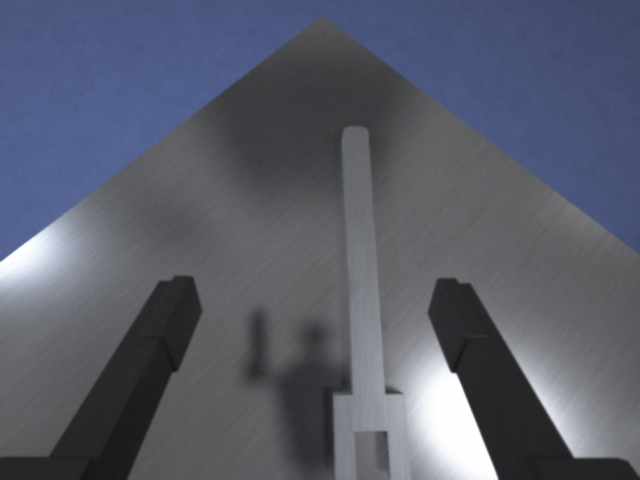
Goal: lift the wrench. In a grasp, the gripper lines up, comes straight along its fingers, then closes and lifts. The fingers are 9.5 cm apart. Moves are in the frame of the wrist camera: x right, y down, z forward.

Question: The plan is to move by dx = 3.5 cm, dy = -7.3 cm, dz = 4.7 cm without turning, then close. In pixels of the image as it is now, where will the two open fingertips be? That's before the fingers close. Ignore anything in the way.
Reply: (294, 148) and (464, 150)

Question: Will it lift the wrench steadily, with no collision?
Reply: No
